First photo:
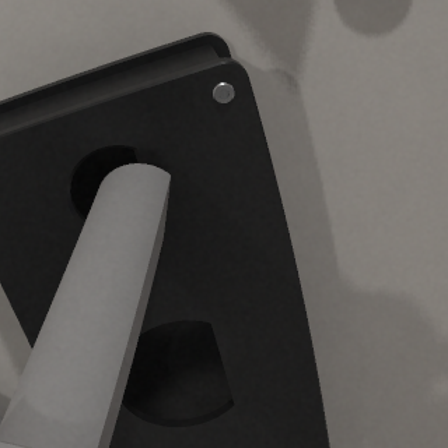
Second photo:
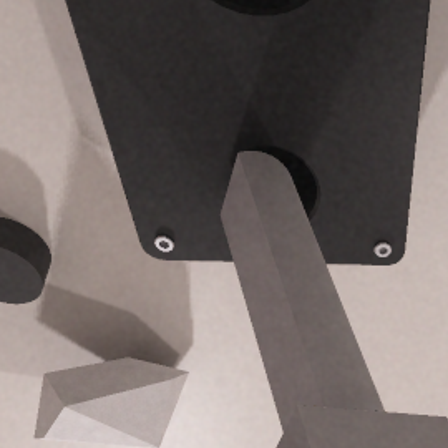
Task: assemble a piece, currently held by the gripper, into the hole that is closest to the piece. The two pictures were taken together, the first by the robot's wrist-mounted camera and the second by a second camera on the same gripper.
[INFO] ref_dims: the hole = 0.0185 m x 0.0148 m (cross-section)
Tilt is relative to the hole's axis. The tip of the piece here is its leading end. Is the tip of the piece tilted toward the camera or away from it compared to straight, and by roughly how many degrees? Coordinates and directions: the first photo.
Toward the camera, 3.5°

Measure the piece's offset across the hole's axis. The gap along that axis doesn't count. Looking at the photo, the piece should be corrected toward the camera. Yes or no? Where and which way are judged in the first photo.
Yes

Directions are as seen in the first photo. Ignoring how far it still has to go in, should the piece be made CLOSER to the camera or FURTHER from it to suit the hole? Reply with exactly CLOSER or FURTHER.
CLOSER

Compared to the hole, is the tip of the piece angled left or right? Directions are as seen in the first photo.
Right.

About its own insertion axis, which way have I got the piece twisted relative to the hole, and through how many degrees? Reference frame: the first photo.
Clockwise, through 22.6 degrees.

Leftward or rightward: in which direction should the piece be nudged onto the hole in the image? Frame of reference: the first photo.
Leftward
